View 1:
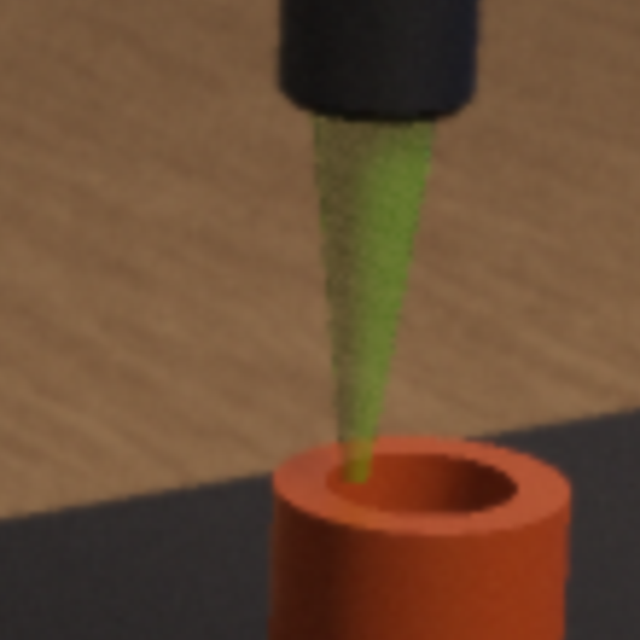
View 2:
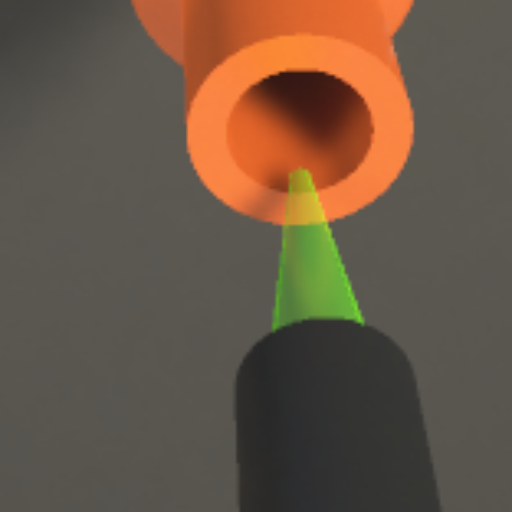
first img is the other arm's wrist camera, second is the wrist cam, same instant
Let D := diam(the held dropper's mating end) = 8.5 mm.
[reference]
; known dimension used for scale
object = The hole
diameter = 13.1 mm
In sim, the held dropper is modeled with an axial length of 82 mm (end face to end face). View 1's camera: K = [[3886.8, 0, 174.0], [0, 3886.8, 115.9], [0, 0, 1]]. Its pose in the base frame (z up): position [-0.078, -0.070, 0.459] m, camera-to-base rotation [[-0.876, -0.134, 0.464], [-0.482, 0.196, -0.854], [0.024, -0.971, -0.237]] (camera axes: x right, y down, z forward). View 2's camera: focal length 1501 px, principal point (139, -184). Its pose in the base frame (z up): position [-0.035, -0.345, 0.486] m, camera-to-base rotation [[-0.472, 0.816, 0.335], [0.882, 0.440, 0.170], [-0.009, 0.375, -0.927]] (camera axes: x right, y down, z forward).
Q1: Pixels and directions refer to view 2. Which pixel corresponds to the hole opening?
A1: (299, 132)

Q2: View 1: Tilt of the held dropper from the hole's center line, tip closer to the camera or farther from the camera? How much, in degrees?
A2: closer, 1°

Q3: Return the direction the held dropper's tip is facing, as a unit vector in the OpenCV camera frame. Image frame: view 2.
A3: [0.03, -0.36, 0.93]

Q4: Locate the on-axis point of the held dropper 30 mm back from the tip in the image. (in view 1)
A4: (378, 45)

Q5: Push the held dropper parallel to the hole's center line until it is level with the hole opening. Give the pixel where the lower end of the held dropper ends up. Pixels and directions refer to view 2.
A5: (299, 175)

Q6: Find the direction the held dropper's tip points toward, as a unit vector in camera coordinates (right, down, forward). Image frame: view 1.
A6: [-0.04, 0.98, 0.21]

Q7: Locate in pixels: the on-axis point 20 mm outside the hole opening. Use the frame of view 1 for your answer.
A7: (433, 197)

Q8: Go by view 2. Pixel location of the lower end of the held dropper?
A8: (299, 176)

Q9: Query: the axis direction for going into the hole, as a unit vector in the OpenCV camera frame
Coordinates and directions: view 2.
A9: [0.01, -0.38, 0.93]

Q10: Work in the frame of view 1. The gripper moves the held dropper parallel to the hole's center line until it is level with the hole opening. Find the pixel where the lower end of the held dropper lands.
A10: (354, 482)

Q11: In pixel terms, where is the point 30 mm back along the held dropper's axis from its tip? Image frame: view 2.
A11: (328, 421)

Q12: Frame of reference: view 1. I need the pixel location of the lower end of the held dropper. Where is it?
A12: (354, 480)

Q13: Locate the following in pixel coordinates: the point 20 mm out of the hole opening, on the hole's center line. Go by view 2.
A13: (323, 281)

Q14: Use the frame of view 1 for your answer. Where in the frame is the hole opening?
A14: (421, 483)

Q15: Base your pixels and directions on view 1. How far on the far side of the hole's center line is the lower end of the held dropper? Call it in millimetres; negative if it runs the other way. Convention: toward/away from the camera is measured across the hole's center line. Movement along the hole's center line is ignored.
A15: -0.4

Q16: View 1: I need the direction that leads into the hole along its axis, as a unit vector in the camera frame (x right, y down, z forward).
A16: [-0.02, 0.97, 0.24]
